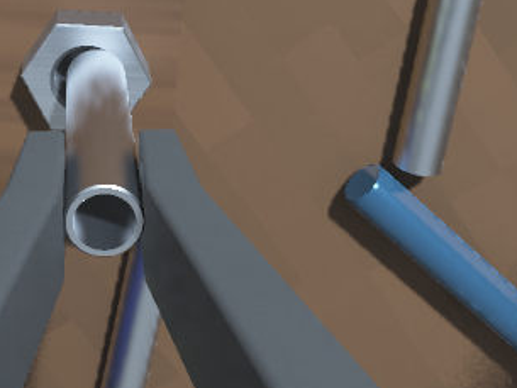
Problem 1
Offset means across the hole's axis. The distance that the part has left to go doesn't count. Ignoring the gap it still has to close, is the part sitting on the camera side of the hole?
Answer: Yes

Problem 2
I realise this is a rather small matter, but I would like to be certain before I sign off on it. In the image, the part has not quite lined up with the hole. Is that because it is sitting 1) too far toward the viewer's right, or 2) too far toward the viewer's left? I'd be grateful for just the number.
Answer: 1

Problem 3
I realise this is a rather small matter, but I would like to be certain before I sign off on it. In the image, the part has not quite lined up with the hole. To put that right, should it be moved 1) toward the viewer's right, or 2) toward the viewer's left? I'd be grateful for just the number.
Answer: 2
